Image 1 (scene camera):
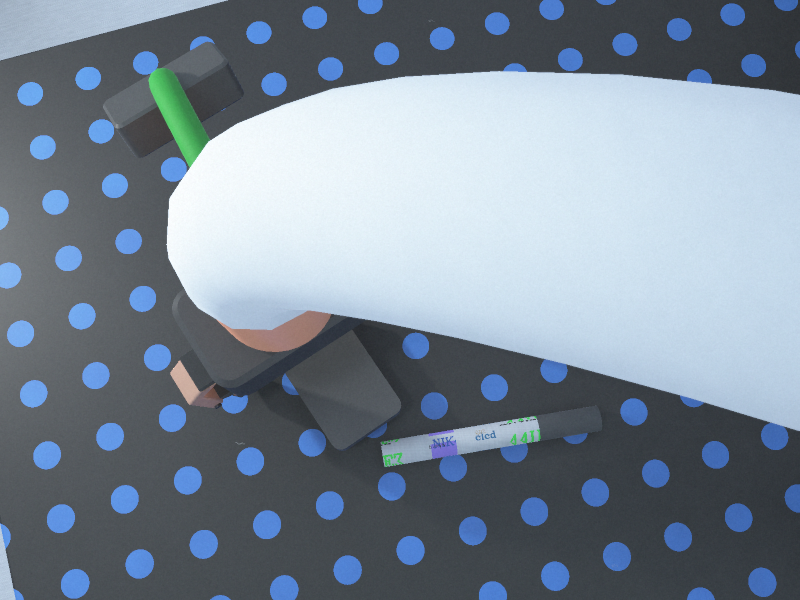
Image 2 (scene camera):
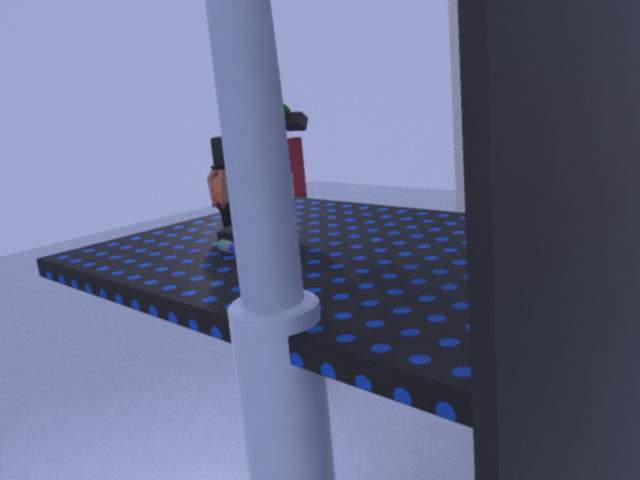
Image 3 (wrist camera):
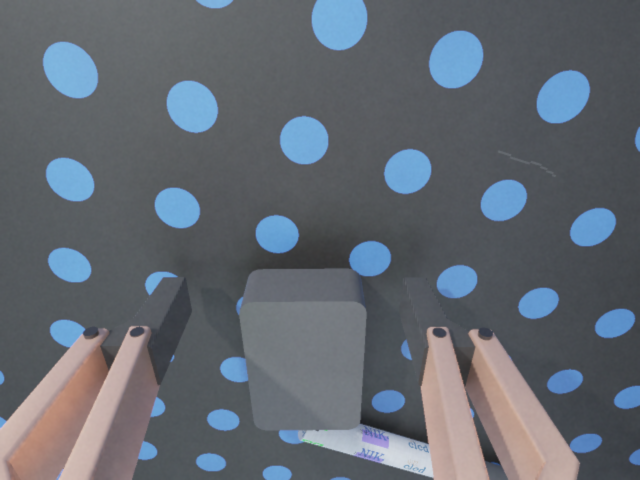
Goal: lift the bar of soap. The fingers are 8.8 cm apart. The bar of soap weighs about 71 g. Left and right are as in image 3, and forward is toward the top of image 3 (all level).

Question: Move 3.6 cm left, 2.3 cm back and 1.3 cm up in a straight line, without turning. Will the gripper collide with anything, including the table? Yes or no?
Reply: Yes
